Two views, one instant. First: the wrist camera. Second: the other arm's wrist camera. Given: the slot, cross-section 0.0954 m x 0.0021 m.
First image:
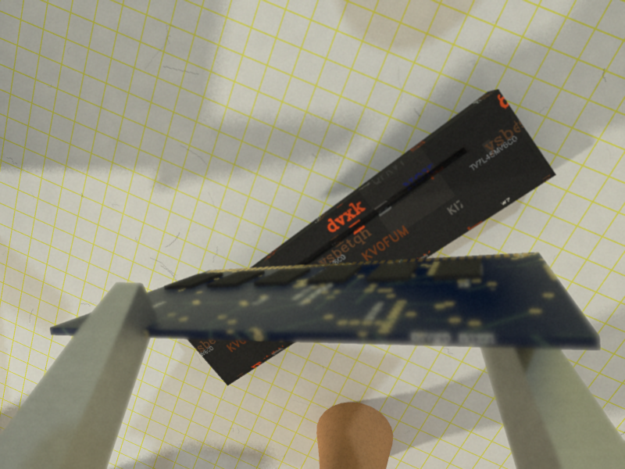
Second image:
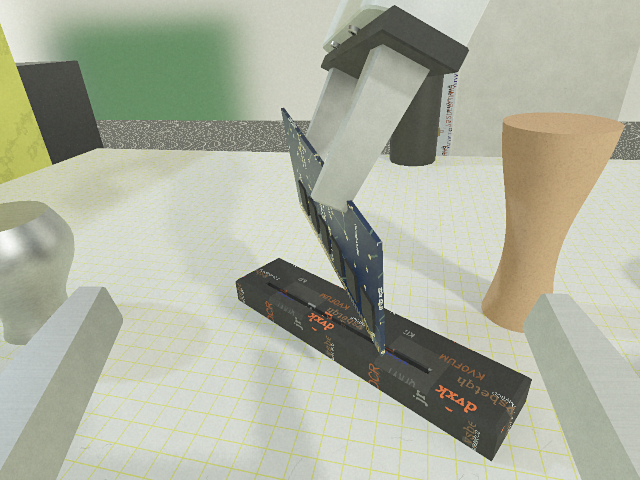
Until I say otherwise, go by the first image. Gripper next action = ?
Tilt the held PCB's rear end 15° right and 4° away from the camera, pivoting on its leading end. Turn it 29° counterclockwise, as seen from its rear end. Move the held PCB 3 mm left. Then slide it straight in.

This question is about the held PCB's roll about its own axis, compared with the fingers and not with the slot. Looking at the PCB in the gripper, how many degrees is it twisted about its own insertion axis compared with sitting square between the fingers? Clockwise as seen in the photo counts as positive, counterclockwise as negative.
-9°
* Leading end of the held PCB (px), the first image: [347, 265]
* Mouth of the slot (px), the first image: [343, 236]
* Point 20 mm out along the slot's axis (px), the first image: [338, 254]
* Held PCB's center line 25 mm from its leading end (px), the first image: [314, 288]
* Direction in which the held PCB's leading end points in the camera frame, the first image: [0.38, -0.14, 0.91]
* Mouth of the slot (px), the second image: [335, 319]
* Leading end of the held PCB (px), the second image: [334, 266]
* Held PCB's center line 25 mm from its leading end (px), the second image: [328, 222]
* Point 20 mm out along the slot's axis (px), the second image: [334, 283]
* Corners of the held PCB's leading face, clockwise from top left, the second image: [301, 209], [304, 209], [382, 349], [377, 351]
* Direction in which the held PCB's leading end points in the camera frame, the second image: [0.12, 0.73, 0.67]
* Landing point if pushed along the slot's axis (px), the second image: [335, 315]
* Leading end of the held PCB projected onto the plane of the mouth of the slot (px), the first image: [352, 238]
